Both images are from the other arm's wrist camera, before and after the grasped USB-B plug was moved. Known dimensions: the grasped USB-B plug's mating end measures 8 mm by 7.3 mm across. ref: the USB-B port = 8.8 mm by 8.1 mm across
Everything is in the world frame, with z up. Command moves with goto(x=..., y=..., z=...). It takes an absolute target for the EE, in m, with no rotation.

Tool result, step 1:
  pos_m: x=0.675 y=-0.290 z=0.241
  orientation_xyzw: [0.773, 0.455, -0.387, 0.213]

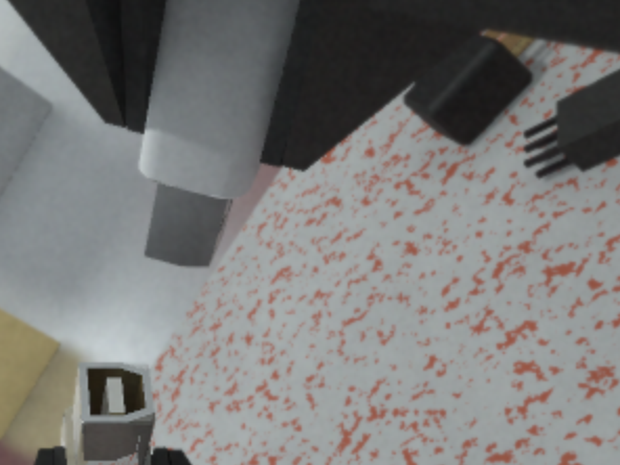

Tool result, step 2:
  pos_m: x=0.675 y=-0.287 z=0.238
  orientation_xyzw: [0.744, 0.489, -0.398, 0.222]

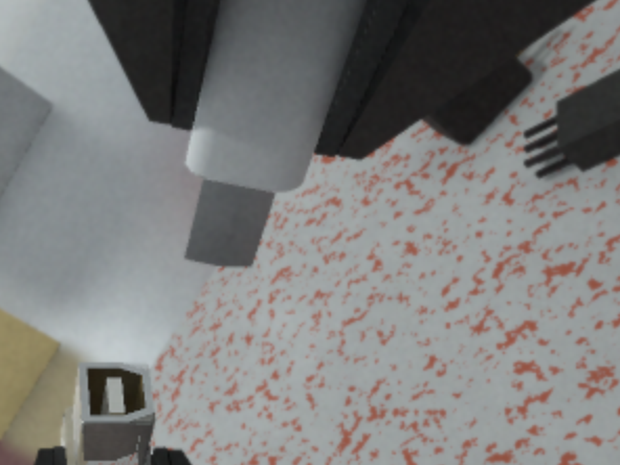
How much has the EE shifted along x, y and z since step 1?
x=0.000 y=0.003 z=-0.003

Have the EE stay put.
goto(x=0.675, y=-0.287, z=0.238)
